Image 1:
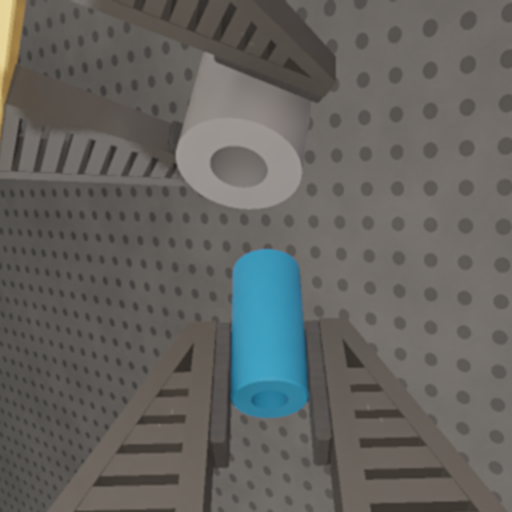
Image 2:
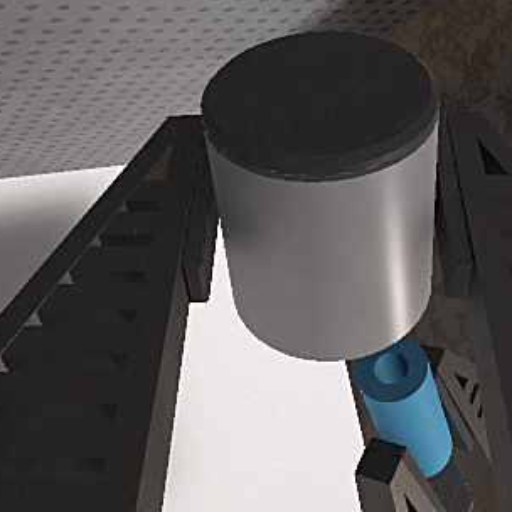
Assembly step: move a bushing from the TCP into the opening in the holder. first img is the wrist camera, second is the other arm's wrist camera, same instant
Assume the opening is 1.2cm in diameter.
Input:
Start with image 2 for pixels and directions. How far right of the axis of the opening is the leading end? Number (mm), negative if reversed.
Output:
8
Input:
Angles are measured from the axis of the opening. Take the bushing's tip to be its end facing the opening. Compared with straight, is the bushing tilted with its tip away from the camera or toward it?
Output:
It's tilted with its tip toward the camera.
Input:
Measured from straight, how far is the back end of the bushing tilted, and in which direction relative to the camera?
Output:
4.1°, away from the camera
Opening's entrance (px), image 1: x=238, y=167
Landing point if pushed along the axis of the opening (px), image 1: x=285, y=155
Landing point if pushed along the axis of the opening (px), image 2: x=391, y=240
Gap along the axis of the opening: 28 mm
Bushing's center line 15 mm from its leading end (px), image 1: x=268, y=342
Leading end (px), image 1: x=266, y=272
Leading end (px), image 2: x=391, y=367
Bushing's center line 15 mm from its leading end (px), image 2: x=408, y=416
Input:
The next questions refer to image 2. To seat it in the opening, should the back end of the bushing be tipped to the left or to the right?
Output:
left
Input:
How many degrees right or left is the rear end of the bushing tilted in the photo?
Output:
11.7° right.
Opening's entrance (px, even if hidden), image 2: x=331, y=277
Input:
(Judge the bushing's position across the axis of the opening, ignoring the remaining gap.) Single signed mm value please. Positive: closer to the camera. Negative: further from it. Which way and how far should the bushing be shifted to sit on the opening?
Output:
7
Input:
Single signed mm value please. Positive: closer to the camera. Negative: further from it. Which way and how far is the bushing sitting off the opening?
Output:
-7
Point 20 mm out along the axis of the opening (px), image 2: x=337, y=373
